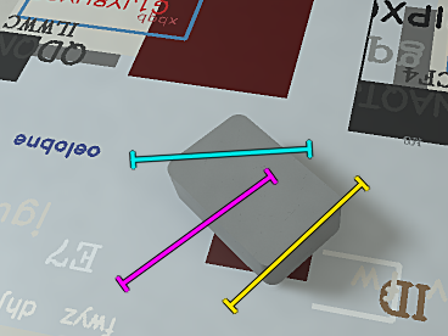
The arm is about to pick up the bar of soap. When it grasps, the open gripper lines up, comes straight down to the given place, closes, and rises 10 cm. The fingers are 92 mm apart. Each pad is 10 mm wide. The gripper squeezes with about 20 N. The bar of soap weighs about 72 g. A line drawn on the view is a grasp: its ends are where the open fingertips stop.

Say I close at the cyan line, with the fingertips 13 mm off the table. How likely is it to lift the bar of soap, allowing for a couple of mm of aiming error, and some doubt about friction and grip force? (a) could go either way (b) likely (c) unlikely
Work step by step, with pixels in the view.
Open fingertips: (132, 159) and (309, 149)
Way in: clear.
The fingers overlap it by 9 mm from their tips.
They meet a corner or a slope.
That's too steep for friction to hold.
Answer: c
